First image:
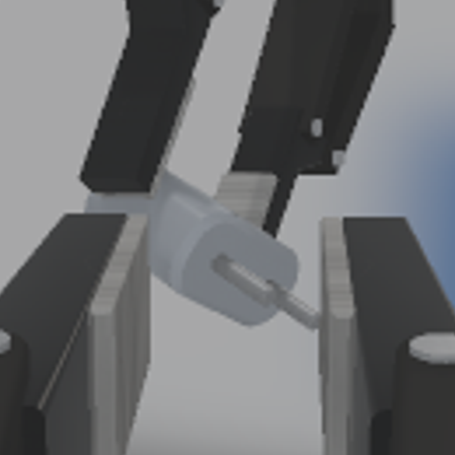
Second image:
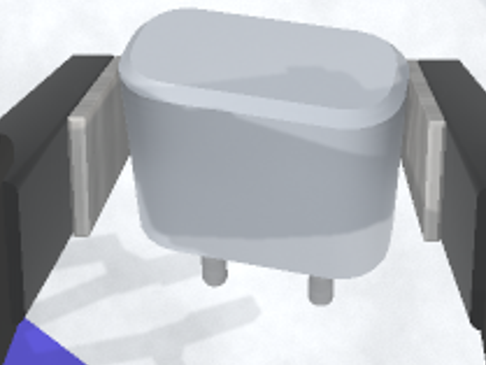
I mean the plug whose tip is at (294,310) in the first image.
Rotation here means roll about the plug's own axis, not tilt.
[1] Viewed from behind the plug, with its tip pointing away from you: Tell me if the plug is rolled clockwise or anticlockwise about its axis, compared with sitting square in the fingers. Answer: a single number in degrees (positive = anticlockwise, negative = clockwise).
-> -12
